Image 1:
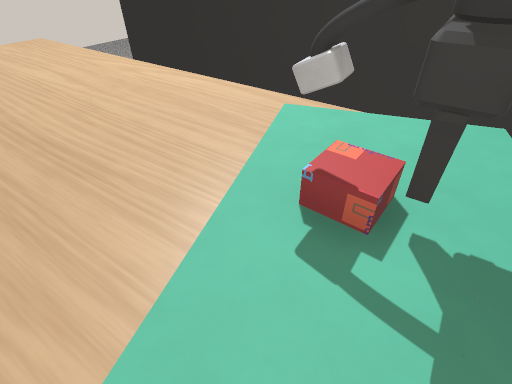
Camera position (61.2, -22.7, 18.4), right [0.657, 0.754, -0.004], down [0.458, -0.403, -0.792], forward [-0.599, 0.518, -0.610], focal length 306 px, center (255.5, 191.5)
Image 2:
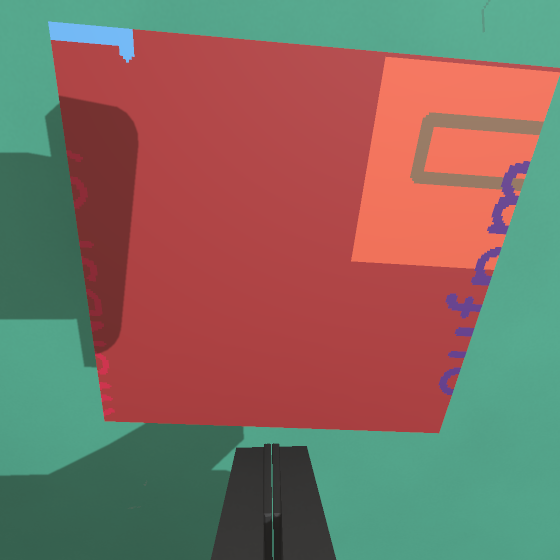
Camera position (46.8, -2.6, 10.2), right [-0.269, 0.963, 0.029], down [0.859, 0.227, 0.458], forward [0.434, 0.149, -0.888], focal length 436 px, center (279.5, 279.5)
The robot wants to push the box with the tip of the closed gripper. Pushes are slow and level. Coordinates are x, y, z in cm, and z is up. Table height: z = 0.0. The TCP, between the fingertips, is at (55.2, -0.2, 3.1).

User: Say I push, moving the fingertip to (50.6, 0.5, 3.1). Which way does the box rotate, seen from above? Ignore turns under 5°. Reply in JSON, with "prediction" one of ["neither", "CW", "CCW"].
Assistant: {"prediction": "CCW"}

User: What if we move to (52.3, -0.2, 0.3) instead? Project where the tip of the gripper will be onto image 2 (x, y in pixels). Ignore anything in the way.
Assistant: (299, 305)

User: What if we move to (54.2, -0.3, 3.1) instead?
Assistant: (281, 439)

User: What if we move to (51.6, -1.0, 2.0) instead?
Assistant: (280, 312)

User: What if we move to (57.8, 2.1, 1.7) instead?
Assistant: (325, 498)
